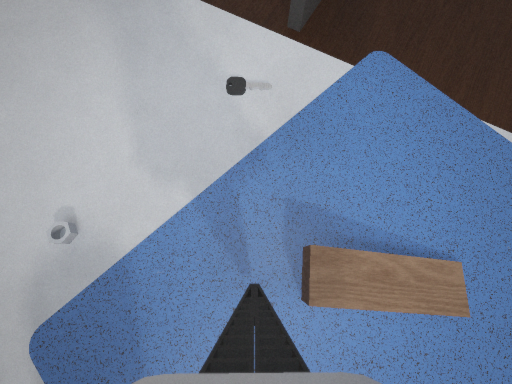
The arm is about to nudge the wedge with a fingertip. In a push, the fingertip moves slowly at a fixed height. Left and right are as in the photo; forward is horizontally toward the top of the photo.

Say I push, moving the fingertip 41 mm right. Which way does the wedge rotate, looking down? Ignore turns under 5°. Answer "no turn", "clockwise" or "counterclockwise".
no turn

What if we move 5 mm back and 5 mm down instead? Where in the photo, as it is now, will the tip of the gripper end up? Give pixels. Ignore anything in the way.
(254, 301)

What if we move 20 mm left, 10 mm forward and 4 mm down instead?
(226, 278)

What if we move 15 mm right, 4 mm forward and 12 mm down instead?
(274, 285)
